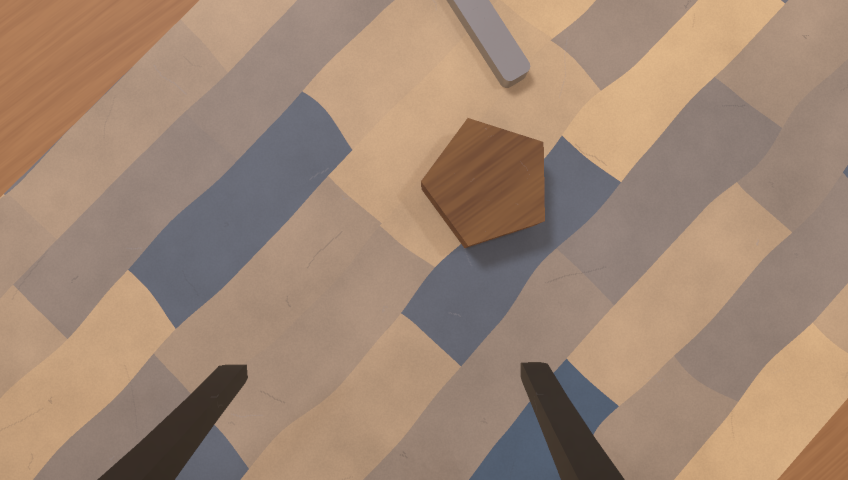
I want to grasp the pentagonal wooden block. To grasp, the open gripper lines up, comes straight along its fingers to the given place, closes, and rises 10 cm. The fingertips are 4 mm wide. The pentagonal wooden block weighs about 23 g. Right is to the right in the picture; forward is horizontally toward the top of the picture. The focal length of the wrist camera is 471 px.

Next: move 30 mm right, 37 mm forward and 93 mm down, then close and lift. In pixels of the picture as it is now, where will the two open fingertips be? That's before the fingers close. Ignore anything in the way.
(398, 240) and (545, 239)

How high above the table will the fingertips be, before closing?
10 mm

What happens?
It slips out as the fingers close.

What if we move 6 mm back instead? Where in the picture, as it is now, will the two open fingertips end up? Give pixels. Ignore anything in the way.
(246, 396) and (520, 394)

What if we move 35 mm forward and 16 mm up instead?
(223, 214) and (533, 211)

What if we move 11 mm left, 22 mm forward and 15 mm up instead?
(166, 275) and (477, 273)

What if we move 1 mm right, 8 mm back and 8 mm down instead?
(263, 395) and (519, 393)
